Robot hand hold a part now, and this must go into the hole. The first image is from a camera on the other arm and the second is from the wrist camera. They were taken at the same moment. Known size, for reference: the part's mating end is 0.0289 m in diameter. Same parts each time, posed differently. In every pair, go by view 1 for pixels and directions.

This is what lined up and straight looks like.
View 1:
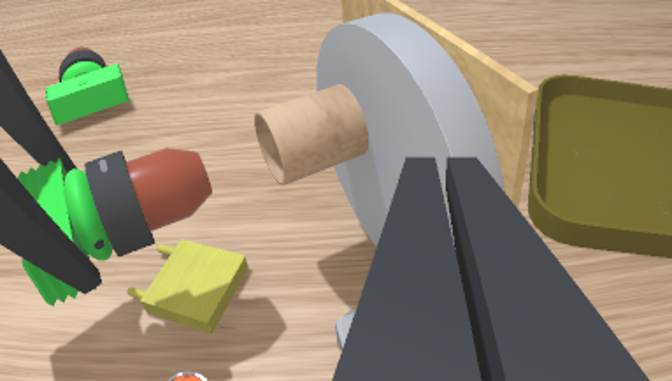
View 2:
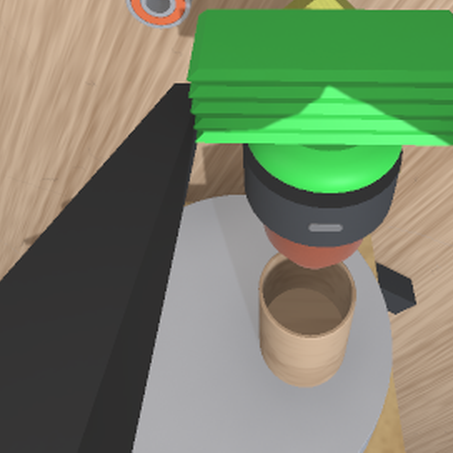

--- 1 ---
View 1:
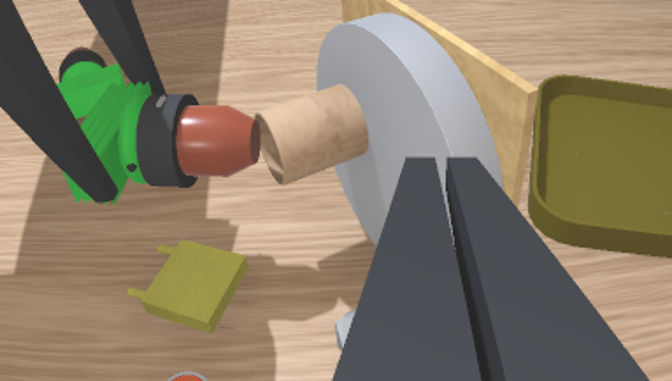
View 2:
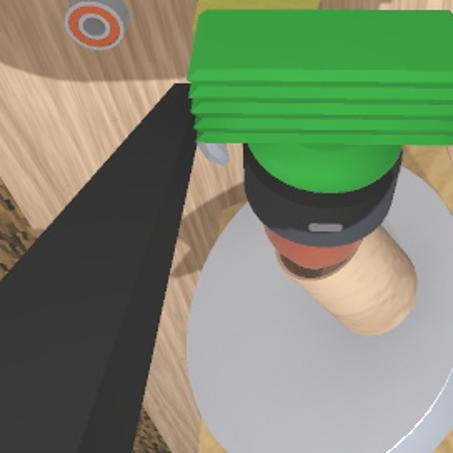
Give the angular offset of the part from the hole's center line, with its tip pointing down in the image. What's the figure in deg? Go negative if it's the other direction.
20

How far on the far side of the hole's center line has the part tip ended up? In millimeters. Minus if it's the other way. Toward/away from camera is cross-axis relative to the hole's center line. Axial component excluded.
-3.7
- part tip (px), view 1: [255, 141]
